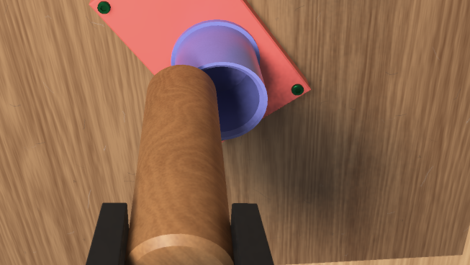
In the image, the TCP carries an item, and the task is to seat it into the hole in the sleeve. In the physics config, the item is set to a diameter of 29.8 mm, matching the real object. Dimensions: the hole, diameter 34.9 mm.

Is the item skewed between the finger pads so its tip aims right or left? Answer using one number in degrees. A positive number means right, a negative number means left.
1
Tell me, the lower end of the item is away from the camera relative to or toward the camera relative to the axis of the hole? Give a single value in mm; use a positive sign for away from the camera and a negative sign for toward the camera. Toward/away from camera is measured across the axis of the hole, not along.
-9
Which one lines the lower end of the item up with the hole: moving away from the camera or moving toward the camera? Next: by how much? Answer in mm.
away, 9 mm
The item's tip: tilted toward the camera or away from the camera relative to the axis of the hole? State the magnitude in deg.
0°
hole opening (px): (220, 102)
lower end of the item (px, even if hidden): (181, 92)
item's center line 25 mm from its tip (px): (181, 127)
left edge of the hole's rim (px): (181, 105)
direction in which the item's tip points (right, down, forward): [0.03, -0.48, 0.88]
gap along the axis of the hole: 4 mm
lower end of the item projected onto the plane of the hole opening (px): (181, 88)
